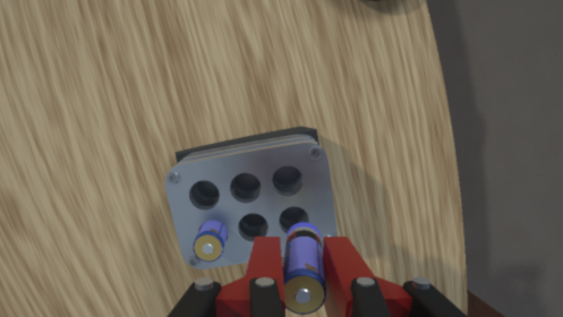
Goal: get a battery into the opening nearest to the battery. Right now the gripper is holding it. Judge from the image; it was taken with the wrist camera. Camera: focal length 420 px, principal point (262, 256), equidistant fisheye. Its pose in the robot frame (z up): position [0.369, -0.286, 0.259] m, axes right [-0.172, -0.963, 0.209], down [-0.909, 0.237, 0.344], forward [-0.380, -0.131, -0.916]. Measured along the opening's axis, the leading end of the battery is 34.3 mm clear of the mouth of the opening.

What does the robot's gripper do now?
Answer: Swing the battery's tail end 5° right, pivoting on its tip. Move the battery 2.6 mm left and 3.2 mm away from the camera. Then slide it straight in.
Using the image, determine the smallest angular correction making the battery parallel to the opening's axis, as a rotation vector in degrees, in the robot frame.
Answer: [5, -1, 0]
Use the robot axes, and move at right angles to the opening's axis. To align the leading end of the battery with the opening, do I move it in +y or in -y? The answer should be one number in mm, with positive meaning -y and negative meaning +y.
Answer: -2.4
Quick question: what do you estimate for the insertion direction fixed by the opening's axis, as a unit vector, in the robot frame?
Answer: [0.00, -0.22, -0.97]
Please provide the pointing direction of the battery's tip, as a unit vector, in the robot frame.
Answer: [-0.02, -0.30, -0.95]
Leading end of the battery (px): (303, 238)
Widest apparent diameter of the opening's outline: 30 px
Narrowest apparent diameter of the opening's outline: 29 px
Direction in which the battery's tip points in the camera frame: [0.09, -0.38, 0.92]
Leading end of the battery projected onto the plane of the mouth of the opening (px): (298, 214)
